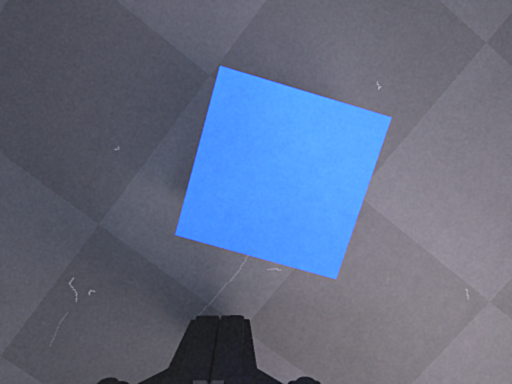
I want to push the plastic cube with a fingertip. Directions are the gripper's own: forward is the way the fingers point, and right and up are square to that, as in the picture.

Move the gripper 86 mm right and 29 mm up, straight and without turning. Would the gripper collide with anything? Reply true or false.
false
